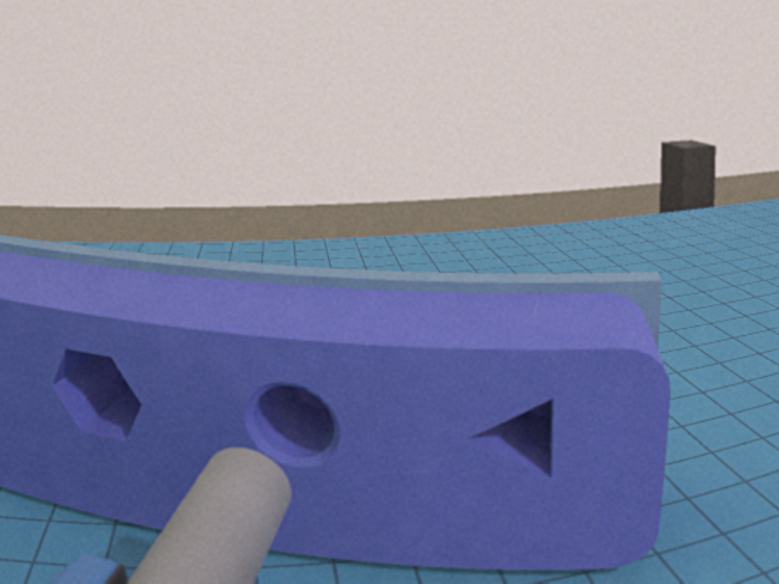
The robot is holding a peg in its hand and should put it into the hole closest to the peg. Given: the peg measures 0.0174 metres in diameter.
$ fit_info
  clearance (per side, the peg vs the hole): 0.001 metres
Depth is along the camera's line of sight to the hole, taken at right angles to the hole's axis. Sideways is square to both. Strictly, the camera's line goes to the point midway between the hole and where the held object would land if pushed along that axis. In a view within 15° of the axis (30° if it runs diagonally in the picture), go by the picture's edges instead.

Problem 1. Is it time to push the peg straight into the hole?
Not yet. Swing the peg's tail end 2° left, pivoting on its tip. Move the peg 1.1 mm right and 0.8 mm away from the camera. Then guide it straight in.
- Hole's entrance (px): (291, 425)
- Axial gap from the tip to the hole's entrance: 27.7 mm
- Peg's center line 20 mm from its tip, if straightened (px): (211, 542)
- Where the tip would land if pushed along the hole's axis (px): (288, 421)
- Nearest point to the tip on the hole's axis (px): (251, 490)
